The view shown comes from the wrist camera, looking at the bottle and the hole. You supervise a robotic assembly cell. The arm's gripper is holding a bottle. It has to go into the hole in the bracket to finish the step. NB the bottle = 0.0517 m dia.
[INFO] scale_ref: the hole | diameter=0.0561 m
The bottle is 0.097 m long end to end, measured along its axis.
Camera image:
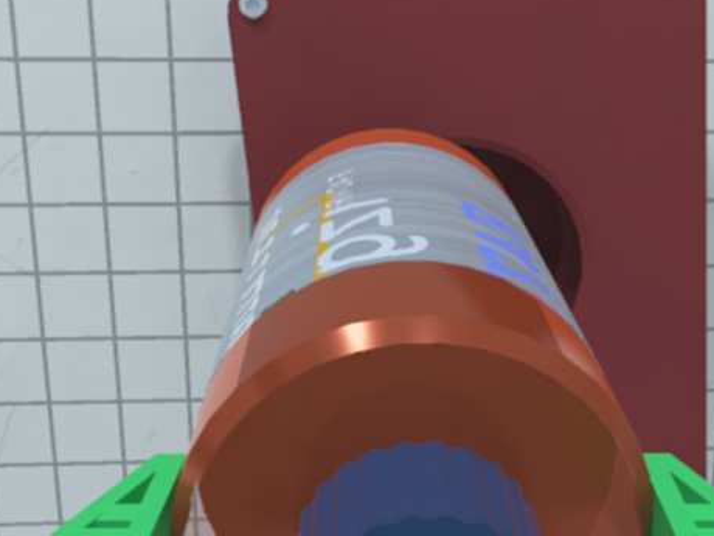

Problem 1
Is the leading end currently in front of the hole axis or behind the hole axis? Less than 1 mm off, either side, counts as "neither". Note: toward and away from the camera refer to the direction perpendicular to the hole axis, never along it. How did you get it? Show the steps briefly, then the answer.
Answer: Leading end at (388, 257), hole at (454, 274)
Gap along the axis ≈ 16.1 mm
Pushed straight in, it lands at (385, 230)
Its miss has a component of 56.9 px toward the viewer
Scale that way ≈ 4.46 px/mm
Offset = 56.9 / 4.46 = 12.8 mm
Answer: in front

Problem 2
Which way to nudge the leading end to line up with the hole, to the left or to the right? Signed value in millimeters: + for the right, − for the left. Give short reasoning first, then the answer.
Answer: Leading end at (388, 257), hole at (454, 274)
Gap along the axis ≈ 16.1 mm
Pushed straight in, it lands at (385, 230)
Its miss has a component of 58.6 px to the left
Scale that way ≈ 4.74 px/mm
Offset = 58.6 / 4.74 = 12.4 mm
Answer: 12.4

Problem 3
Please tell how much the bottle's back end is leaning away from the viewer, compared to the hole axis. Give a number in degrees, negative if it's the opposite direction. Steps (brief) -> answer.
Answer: Leading end at (388, 257)
50 mm back along its center line: (401, 385)
If it were straight, that would be at (401, 381)
The difference has a component of 3.3 px away from the viewer
At about 6.43 px/mm, that's 3.3 / 6.43 = 0.5 mm
Its back end leans asin(0.5 / 50) = 1° that way, so its leading end points toward the viewer
Answer: 1
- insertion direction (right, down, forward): [-0.06, -0.25, 0.97]
